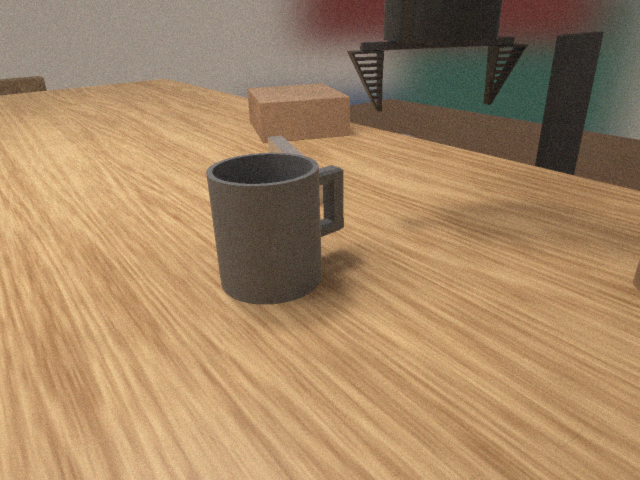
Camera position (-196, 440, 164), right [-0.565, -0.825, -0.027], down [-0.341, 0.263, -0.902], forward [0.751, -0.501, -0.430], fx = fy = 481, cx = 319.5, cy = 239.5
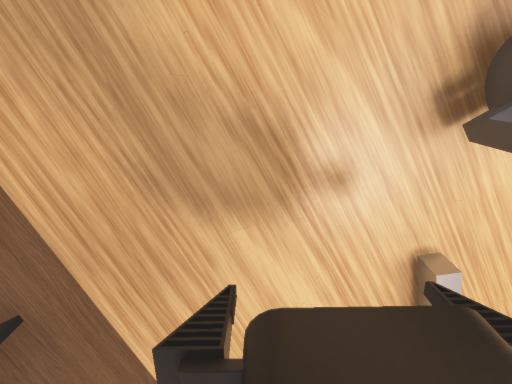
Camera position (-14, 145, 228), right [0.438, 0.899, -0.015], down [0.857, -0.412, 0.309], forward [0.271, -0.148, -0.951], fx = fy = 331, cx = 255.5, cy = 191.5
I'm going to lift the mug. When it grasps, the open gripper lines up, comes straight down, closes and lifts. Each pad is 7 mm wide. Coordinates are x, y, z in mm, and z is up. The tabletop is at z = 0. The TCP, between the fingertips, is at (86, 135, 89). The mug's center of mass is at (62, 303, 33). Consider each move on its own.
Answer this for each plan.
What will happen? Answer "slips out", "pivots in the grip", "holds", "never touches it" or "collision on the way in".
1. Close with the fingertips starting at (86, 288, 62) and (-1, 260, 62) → collision on the way in
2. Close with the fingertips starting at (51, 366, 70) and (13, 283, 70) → slips out
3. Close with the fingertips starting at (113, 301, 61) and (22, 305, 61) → holds
